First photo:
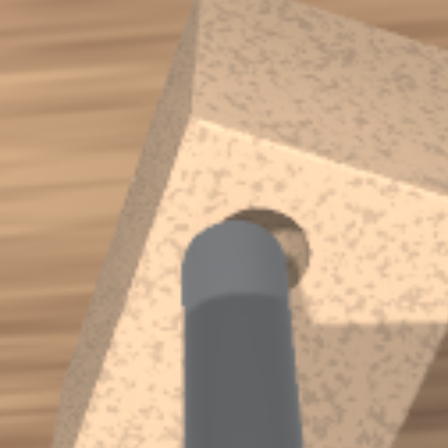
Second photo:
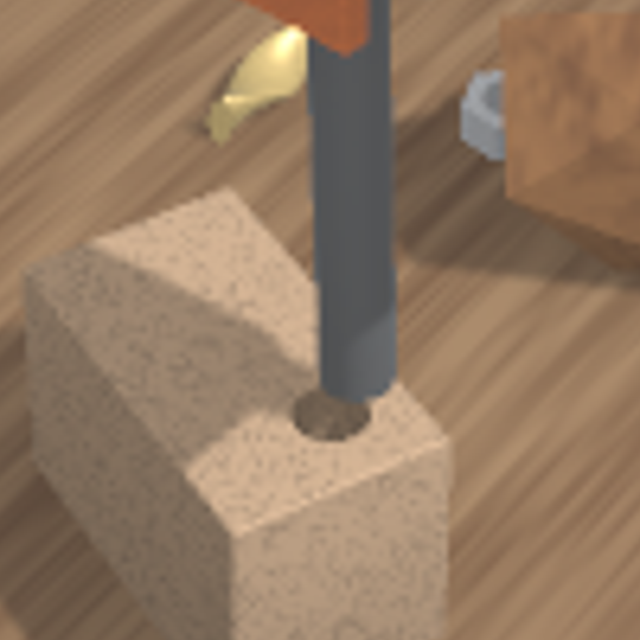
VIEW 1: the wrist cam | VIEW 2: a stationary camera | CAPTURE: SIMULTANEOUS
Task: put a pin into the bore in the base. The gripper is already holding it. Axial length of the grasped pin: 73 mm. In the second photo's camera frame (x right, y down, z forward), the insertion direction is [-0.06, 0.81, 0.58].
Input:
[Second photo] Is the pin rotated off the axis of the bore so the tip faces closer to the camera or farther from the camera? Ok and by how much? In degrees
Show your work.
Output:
Tip at (357, 373)
30 mm back along its center line: (352, 192)
If it were straight, that would be at (360, 186)
The difference has a component of 5.9 px closer to the camera
At about 5.65 px/mm, that's 5.9 / 5.65 = 1.0 mm
Its tail end leans asin(1.0 / 30) = 2° that way, so its tip points farther from the camera
=> 2° farther

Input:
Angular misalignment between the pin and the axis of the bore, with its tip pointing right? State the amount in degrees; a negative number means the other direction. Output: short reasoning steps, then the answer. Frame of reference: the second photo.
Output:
Tip at (357, 373)
30 mm back along its center line: (352, 192)
If it were straight, that would be at (360, 186)
The difference has a component of 7.4 px left
At about 8.61 px/mm, that's 7.4 / 8.61 = 0.9 mm
Its tail end leans asin(0.9 / 30) = 2° that way, so its tip points right
=> 2

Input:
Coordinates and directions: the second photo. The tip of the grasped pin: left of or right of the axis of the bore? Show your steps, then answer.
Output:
Tip at (357, 373), bore at (331, 413)
Gap along the axis ≈ 6.6 mm
Pushed straight in, it lands at (357, 412)
Its miss has a component of 26.4 px right
Scale that way ≈ 8.18 px/mm
Offset = 26.4 / 8.18 = 3.2 mm
=> Right

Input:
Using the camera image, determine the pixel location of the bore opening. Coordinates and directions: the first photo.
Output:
(258, 254)

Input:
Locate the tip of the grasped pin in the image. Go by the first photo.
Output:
(234, 267)

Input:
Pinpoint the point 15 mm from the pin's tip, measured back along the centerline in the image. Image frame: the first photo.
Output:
(238, 354)

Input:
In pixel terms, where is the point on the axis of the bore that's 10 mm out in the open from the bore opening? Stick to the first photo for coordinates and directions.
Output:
(257, 308)

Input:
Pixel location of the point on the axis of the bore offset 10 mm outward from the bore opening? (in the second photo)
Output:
(331, 354)

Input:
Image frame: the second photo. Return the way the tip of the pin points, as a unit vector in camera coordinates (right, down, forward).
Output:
[-0.03, 0.79, 0.61]

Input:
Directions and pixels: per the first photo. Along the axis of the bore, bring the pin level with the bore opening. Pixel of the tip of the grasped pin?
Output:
(235, 231)

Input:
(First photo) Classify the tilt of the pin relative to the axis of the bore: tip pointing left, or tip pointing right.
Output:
Left

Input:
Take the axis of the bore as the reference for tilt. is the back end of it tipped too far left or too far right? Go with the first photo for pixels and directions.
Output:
right

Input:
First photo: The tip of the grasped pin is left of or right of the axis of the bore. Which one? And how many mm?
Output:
2.2 mm left
